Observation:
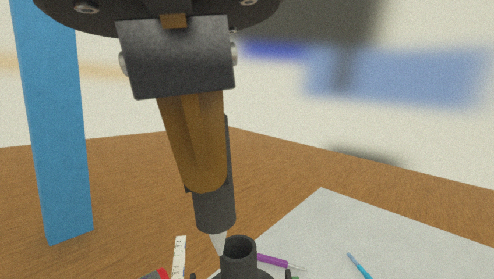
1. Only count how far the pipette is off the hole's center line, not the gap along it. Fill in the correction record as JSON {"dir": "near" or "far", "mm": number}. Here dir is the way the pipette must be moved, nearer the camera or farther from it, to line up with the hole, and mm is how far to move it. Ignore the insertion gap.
{"dir": "far", "mm": 3.0}
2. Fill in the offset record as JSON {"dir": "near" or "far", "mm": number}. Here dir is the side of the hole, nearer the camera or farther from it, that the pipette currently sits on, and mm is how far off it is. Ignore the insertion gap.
{"dir": "near", "mm": 3.0}
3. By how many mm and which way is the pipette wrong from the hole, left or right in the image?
8.0 mm left
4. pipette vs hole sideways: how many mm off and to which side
8.0 mm, left
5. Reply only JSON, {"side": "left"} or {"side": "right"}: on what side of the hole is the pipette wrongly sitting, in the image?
{"side": "left"}
